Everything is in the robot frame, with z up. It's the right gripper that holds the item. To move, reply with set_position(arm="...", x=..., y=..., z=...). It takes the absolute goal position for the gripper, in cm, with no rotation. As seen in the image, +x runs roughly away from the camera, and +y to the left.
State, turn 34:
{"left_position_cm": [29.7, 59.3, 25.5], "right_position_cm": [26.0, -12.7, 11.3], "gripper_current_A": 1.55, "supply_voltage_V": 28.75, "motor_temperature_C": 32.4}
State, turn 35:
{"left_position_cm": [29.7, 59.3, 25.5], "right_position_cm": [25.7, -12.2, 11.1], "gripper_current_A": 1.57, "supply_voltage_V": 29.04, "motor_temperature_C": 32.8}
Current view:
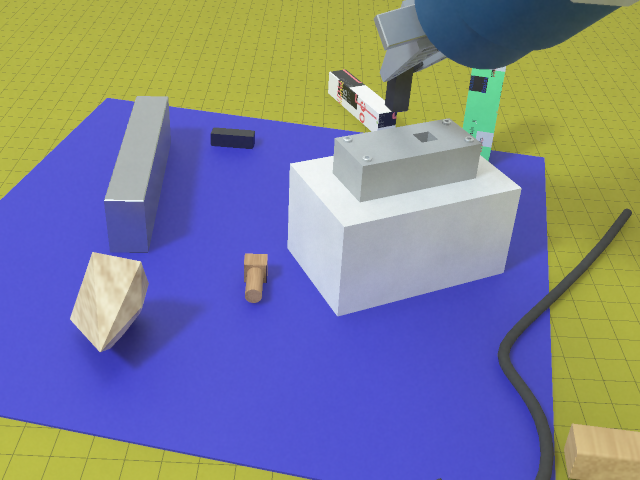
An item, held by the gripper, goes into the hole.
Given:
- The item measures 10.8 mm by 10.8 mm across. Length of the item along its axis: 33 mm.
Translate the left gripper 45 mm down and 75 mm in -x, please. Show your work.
Now at [29.7, 59.3, 25.5]
Move by [-7.5, 0.0, -4.5]
x: 29.7 - 7.5 = 22.2
y: 59.3 + 0.0 = 59.3
z: 25.5 - 4.5 = 21.0
Answer: set_position(arm="left", x=22.2, y=59.3, z=21.0)
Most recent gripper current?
1.57 A
